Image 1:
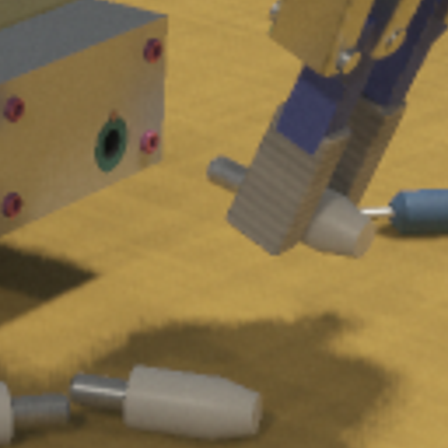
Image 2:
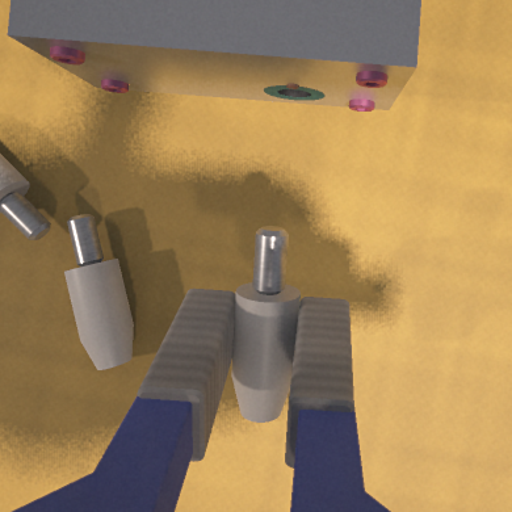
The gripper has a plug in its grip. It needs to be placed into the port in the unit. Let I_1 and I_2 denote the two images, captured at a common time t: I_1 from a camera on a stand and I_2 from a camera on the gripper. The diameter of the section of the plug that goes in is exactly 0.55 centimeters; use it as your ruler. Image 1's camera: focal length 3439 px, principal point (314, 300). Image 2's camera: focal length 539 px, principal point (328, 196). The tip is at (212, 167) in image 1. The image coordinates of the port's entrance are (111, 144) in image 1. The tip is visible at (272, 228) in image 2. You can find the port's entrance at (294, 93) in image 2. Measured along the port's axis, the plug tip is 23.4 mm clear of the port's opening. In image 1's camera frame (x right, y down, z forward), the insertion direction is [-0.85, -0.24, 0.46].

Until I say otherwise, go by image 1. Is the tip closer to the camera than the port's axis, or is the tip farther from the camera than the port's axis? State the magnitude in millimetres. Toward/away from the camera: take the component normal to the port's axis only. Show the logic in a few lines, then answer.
Image 1: tip at (212, 167), port at (111, 144)
Image 2: tip at (272, 228), port at (294, 93)
Let g be the gap along the axis, d the offset away from image 1's camera, and s the offset downward in image 1
s ≈ -0.7 mm
In image 1 it looks 18.8 mm out along the axis: 0.85 g + 0.52 d = 18.8
In image 2 it looks -1.9 mm across the axis (right is positive): 0.94 d - 0.33 s = -1.9
Solving: g = 23.5 mm, d = -2.3 mm
Final answer: Closer, 2.3 mm
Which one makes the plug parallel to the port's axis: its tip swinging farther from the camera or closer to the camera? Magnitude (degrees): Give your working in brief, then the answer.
If it were straight, the plug would be seen about 60° from end-on
It's seen about 65° from end-on
Its back end leans 65 - 60 = 5° farther from the camera, so its tip points closer to the camera
Final answer: Farther, 5 degrees
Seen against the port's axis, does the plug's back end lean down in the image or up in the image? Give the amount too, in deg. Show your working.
Tip at (212, 167)
30 mm back along its center line: (350, 233)
If it were straight, that would be at (355, 204)
The difference has a component of 28.8 px down in the image
At about 5.65 px/mm, that's 28.8 / 5.65 = 5.1 mm
Its back end leans asin(5.1 / 30) = 10° that way, so its tip points up in the image
Final answer: Down, 10 degrees
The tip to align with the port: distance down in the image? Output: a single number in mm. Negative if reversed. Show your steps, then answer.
Tip at (212, 167), port at (111, 144)
Gap along the axis ≈ 23.4 mm
Pushed straight in, it lands at (106, 139)
Its miss has a component of 3.6 px up in the image
Scale that way ≈ 5.43 px/mm
Offset = 3.6 / 5.43 = 0.7 mm
Final answer: +0.7
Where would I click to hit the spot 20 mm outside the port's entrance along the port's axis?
(202, 168)
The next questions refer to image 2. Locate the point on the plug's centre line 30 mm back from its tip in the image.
(261, 395)
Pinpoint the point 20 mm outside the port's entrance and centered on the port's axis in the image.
(285, 209)
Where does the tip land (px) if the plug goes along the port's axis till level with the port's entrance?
(283, 90)
